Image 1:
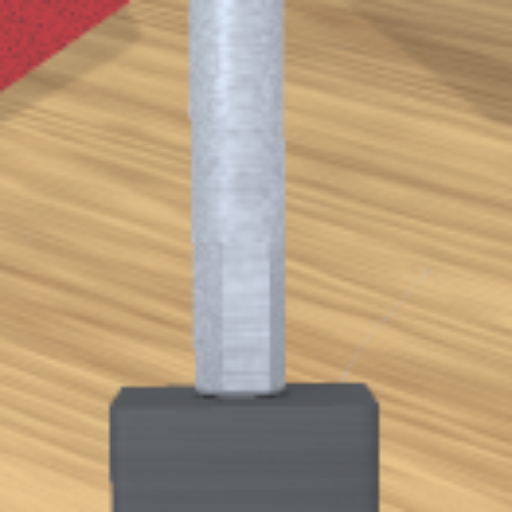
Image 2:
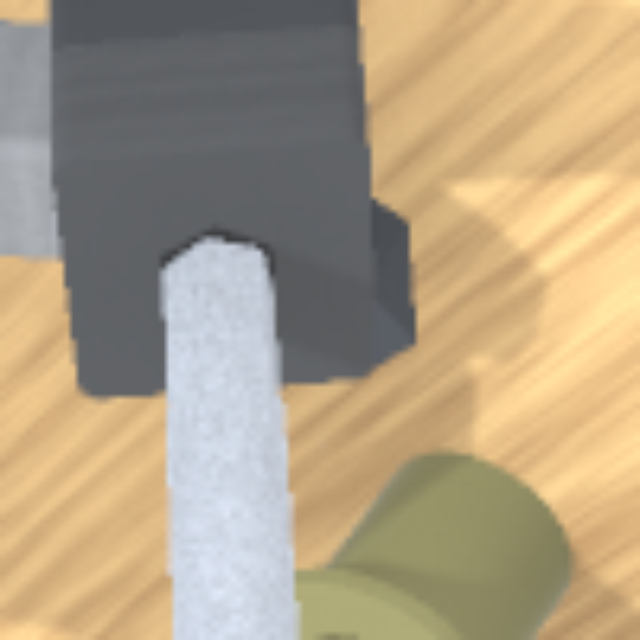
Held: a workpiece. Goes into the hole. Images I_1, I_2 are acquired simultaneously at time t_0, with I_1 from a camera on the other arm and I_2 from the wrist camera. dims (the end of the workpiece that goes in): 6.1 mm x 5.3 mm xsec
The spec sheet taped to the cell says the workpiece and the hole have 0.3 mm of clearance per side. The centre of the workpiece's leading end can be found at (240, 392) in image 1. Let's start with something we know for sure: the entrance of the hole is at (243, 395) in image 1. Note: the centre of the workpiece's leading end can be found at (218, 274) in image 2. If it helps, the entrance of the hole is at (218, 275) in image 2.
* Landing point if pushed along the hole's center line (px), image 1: (240, 395)
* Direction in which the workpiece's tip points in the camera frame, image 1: [0.02, 0.98, 0.17]
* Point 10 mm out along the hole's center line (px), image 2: (225, 416)
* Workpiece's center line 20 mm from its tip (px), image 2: (232, 565)
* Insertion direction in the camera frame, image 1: [0.02, 0.99, 0.17]
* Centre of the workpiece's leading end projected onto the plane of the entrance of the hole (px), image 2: (218, 272)
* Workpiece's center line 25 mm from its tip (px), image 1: (236, 8)
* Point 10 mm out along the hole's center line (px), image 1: (241, 244)
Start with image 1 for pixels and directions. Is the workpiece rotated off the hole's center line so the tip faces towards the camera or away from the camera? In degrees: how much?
0°
